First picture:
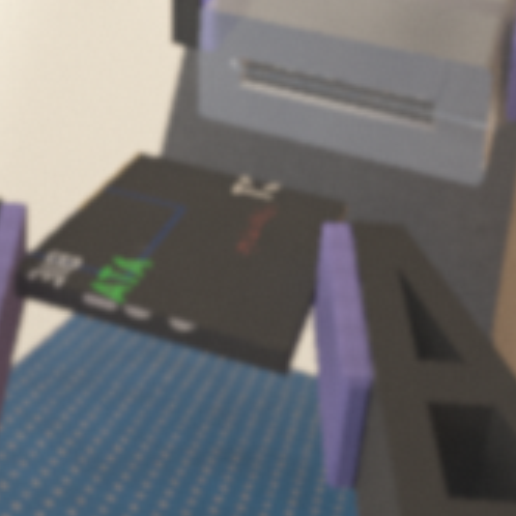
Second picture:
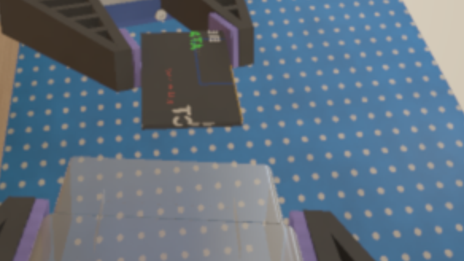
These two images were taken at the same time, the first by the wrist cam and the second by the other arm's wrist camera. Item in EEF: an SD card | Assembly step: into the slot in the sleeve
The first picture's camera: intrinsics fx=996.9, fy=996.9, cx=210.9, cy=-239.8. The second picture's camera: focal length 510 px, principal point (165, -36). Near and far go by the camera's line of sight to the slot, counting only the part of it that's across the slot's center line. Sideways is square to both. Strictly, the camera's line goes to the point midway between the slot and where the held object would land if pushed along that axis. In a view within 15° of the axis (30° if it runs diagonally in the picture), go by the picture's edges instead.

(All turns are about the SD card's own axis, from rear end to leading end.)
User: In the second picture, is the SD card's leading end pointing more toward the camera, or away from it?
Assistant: Toward
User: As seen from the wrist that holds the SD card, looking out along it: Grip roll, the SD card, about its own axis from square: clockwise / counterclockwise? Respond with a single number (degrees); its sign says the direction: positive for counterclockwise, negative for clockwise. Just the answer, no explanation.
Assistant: -4
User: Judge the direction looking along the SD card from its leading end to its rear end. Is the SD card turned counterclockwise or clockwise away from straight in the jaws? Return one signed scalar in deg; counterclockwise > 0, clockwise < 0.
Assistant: 4
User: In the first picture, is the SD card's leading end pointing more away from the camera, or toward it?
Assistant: Away
